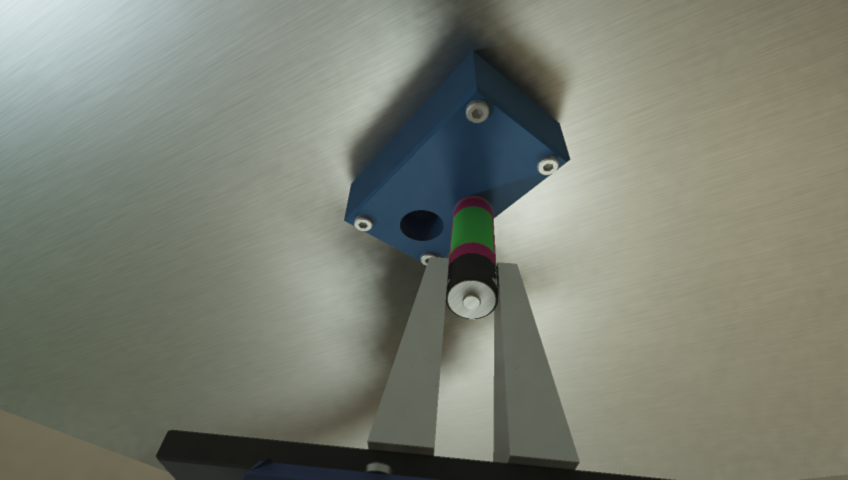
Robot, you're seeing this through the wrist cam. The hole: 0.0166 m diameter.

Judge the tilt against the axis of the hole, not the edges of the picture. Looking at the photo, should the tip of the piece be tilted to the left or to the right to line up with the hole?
To the left.
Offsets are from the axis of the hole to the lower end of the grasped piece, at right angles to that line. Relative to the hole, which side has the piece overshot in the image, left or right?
Right
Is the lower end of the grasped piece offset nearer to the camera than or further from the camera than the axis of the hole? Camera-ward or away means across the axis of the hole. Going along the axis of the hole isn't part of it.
Nearer
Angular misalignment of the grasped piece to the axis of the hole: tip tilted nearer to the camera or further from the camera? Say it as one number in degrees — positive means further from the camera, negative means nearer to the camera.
16
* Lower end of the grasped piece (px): (473, 213)
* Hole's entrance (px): (421, 226)
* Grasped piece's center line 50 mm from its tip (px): (471, 300)
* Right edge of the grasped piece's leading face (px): (493, 213)
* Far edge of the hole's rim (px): (422, 240)
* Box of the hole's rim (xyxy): [399, 210, 443, 240]
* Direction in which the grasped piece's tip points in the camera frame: [0.10, -0.52, 0.85]
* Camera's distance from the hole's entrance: 18.2 cm
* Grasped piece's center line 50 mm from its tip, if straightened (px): (481, 333)
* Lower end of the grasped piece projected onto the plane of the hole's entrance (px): (473, 209)
